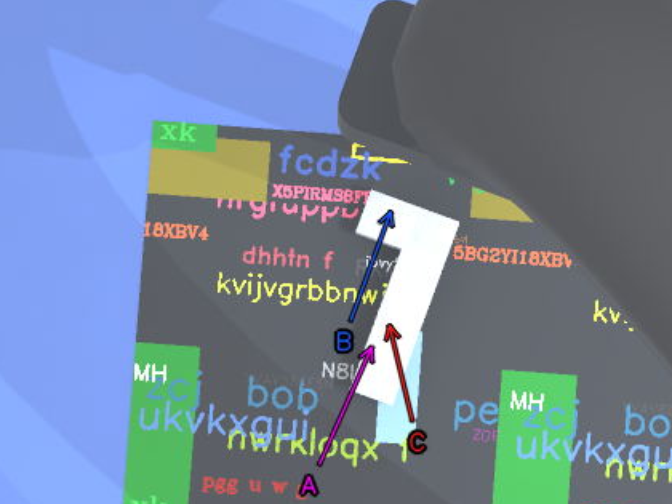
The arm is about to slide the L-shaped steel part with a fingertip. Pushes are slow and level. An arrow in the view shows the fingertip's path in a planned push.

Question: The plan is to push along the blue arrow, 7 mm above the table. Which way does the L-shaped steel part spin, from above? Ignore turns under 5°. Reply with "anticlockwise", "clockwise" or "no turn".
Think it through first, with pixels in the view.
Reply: The push goes from (350, 320) to (390, 212).
In the view, it goes mostly up.
The center of mass is at (400, 288).
The push's line passes left of the center of mass.
Pushing up, left of the center of mass, turns it clockwise.
Answer: clockwise
